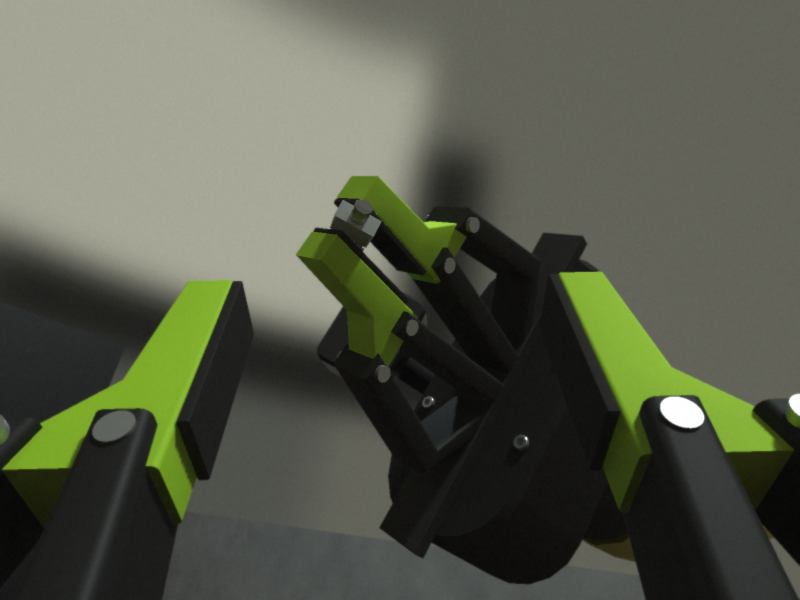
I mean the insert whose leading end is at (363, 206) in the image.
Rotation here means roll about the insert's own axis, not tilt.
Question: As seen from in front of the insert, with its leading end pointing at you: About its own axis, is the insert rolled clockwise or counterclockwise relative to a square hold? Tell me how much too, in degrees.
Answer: counterclockwise, 5 degrees

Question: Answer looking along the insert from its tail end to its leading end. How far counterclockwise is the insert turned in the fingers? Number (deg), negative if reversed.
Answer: -5
